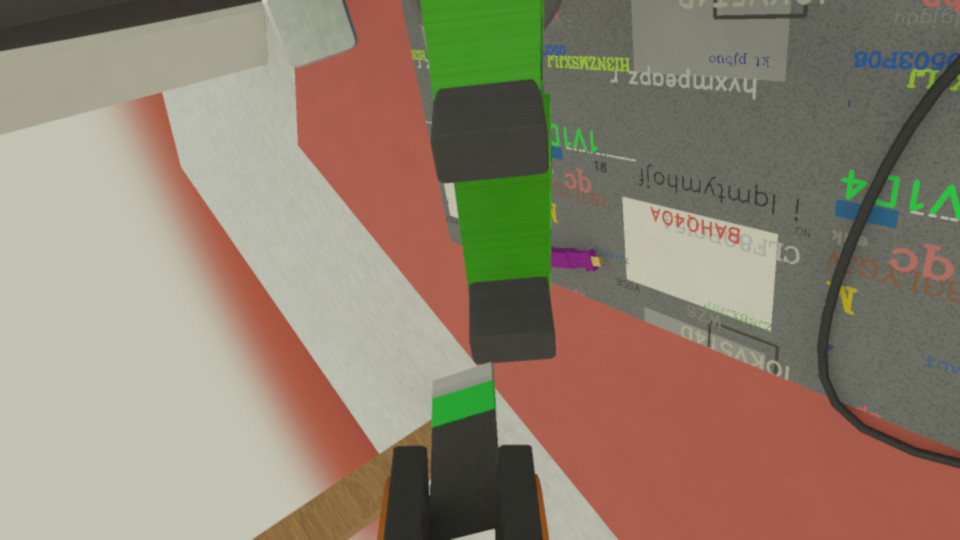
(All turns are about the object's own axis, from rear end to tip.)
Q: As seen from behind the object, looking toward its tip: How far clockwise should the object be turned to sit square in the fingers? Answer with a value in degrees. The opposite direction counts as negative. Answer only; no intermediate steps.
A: +25

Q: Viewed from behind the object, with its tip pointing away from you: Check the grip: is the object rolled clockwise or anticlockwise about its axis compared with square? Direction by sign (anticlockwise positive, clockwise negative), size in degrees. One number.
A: +25

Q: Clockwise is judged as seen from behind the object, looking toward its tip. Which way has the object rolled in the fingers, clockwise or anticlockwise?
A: anticlockwise

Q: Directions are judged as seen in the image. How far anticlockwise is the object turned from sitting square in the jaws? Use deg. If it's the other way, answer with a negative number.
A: +25
